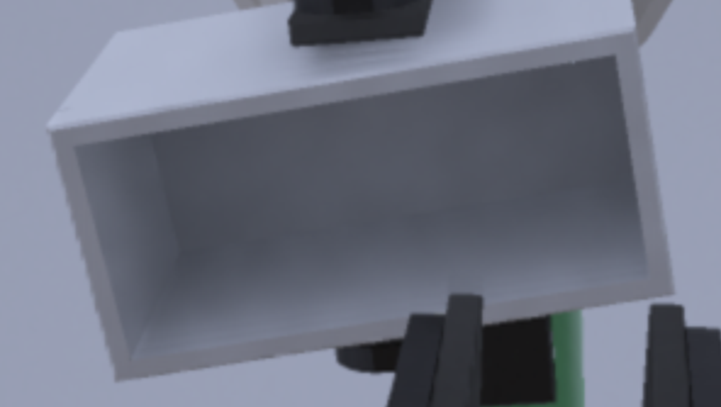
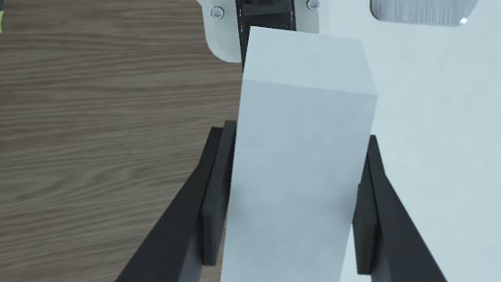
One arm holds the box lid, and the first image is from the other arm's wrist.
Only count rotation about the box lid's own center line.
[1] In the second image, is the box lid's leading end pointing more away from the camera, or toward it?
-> away

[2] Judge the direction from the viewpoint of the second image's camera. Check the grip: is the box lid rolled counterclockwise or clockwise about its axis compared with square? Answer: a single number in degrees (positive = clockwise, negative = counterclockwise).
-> 5

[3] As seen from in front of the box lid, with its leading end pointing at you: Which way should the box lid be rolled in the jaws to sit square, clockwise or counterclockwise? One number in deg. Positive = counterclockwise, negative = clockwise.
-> -5

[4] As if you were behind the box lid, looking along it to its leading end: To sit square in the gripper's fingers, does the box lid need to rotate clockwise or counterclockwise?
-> counterclockwise

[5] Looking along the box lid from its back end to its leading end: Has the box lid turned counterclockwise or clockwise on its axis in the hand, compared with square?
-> clockwise
